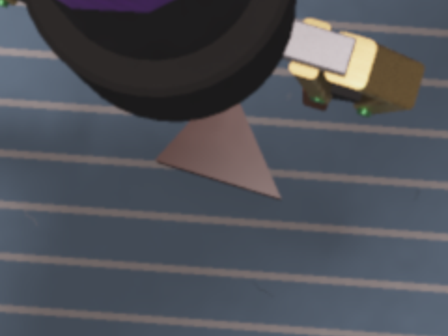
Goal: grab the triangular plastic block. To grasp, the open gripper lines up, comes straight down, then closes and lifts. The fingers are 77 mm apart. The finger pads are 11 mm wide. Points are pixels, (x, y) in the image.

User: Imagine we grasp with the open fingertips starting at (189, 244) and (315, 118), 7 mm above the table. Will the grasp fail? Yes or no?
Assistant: No
